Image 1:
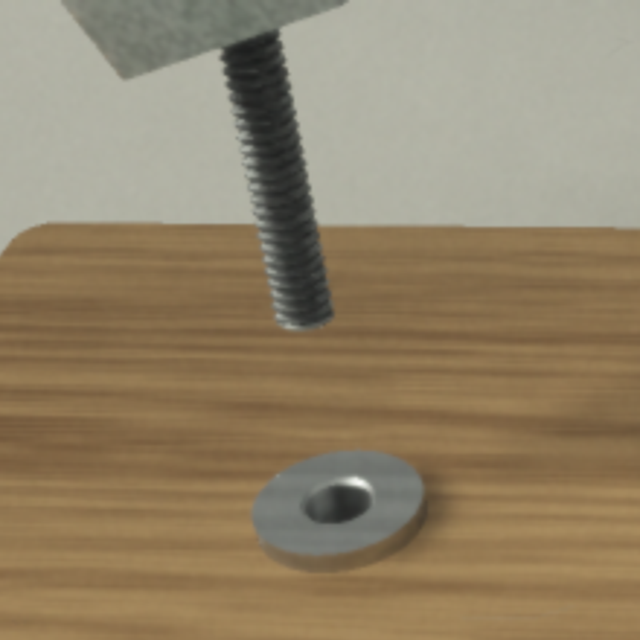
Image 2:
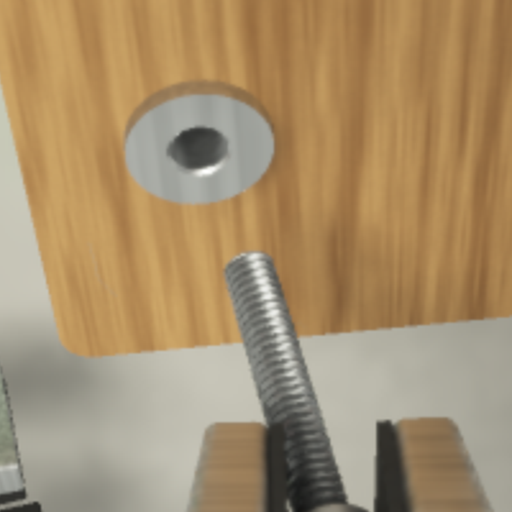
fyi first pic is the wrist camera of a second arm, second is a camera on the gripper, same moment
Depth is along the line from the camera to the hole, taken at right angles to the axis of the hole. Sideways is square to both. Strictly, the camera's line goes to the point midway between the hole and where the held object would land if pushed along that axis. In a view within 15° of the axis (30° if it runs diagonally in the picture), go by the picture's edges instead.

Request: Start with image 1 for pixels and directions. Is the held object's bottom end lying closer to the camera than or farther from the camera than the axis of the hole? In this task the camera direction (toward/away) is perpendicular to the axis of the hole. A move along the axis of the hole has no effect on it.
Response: farther
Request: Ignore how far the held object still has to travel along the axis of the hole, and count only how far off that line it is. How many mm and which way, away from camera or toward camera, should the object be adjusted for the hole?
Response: 3.4 mm toward the camera.
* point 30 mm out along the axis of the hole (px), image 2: [218, 384]
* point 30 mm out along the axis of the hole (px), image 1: [251, 193]
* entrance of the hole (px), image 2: [199, 151]
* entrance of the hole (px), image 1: [337, 500]
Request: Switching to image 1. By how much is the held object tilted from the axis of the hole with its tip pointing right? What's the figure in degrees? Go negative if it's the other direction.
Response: -3.6
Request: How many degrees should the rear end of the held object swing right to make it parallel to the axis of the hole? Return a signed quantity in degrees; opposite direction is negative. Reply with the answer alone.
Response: -3.6
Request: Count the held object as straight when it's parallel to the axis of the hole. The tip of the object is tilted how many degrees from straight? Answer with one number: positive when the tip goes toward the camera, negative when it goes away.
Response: +7.4°
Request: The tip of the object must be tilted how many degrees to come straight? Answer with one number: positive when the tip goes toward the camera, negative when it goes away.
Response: -7.4°
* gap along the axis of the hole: 0.0163 m
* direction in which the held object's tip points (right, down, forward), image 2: [-0.16, -0.79, 0.60]
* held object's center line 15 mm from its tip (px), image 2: [284, 389]
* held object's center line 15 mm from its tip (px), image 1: [270, 143]
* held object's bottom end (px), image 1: [306, 319]
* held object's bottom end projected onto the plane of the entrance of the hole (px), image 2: [236, 147]
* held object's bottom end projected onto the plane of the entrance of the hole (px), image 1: [348, 475]
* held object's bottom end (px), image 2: [248, 267]
